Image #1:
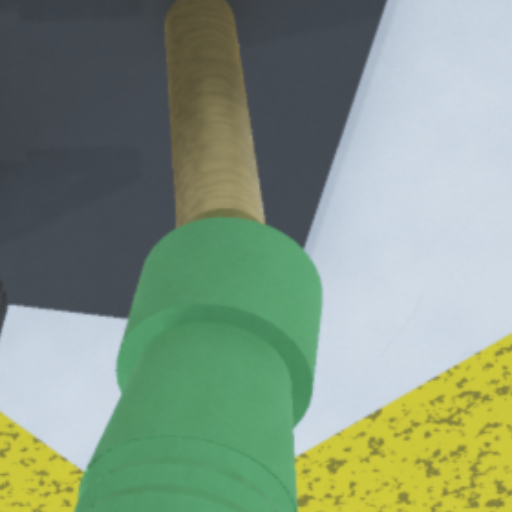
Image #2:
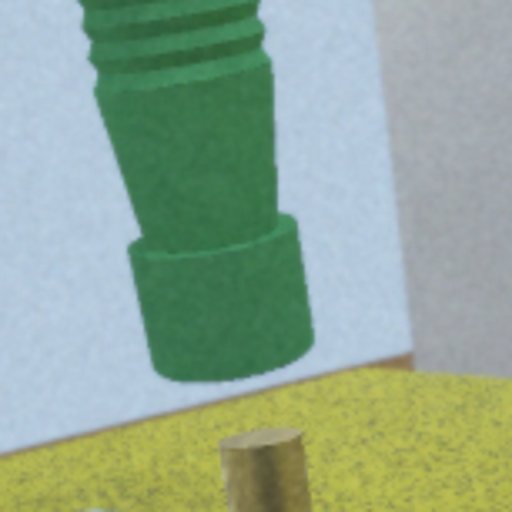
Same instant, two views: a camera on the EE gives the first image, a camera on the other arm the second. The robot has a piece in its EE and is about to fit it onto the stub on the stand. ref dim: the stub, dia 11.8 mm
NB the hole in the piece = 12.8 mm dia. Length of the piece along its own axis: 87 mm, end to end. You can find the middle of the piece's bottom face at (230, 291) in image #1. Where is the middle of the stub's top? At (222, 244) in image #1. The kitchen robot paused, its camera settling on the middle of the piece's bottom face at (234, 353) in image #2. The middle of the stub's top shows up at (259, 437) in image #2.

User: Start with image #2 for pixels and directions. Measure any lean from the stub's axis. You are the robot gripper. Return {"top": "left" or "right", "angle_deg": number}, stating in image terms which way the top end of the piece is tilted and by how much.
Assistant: {"top": "left", "angle_deg": 2}

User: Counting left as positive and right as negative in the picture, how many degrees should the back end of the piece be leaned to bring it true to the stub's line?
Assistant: -2°

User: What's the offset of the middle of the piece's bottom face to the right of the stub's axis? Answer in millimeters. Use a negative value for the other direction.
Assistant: -1.8

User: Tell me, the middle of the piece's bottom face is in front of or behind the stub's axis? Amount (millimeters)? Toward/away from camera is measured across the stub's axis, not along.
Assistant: Behind, 0.4 mm

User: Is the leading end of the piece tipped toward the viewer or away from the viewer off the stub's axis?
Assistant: Away

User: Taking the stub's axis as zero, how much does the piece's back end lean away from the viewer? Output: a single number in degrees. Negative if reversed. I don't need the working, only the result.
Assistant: -11
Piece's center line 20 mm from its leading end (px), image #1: (209, 401)
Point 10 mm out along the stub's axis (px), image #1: (227, 292)
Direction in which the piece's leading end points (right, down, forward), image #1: [0.19, -0.68, 0.71]
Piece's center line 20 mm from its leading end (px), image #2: (207, 209)
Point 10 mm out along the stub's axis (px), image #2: (249, 366)
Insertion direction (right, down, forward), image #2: [0.14, 0.96, 0.24]
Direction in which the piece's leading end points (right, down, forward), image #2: [0.15, 0.90, 0.42]
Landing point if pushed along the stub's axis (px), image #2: (247, 438)
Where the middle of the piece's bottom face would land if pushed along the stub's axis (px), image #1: (224, 233)
